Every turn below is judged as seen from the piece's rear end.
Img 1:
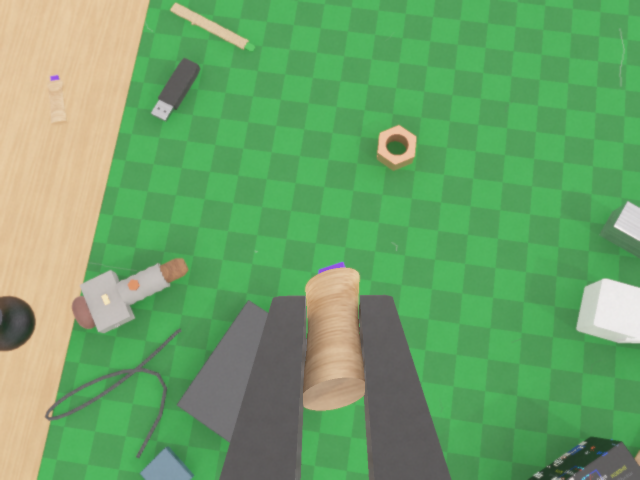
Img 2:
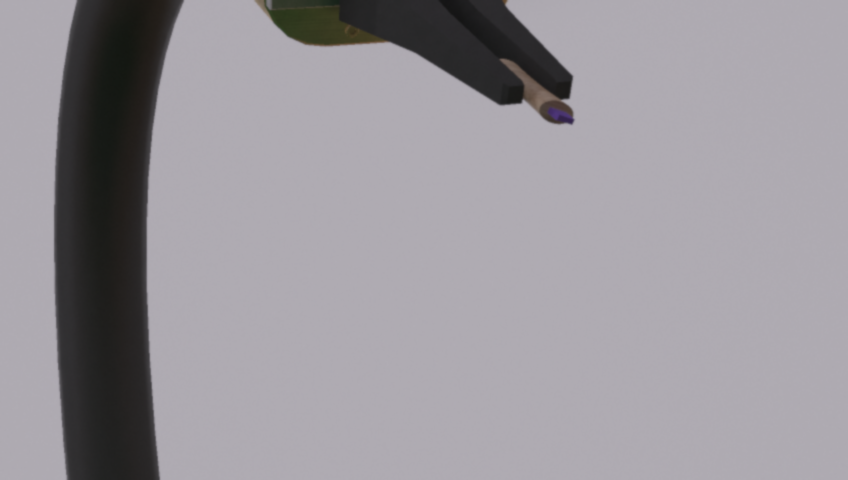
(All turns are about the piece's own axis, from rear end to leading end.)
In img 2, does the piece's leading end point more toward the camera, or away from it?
toward
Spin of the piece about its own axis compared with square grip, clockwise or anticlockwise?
anticlockwise
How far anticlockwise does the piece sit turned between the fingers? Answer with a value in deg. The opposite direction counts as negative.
21
